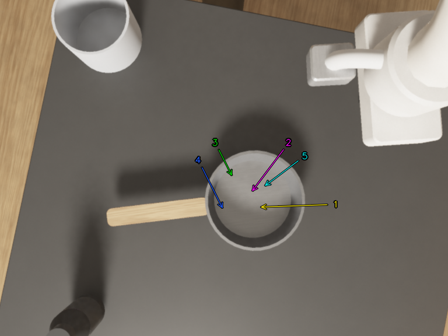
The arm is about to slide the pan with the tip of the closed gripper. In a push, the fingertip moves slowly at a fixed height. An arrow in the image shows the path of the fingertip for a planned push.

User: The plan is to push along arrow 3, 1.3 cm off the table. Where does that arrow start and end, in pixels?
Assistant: From (218, 149) to (231, 174)

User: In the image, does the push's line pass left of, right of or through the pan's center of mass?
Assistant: Through it

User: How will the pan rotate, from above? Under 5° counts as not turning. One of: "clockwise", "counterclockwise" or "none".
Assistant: none
